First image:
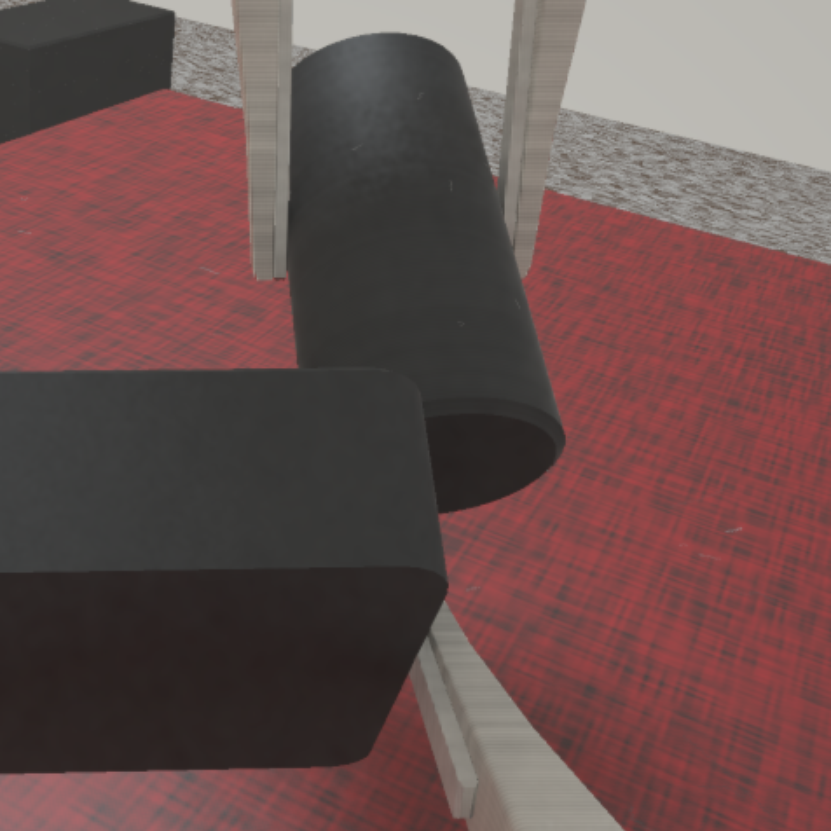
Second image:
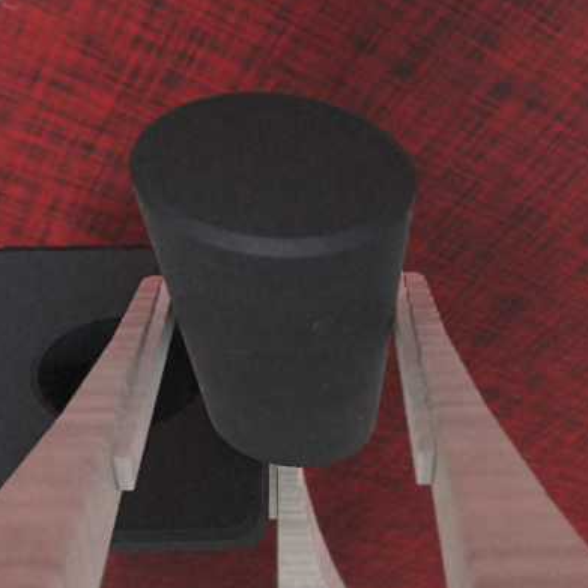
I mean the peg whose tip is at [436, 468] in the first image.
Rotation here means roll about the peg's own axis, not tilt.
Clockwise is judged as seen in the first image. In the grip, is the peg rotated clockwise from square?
No
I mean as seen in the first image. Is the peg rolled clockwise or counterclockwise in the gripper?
Counterclockwise
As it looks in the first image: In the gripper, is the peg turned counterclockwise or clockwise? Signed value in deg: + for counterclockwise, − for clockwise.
9
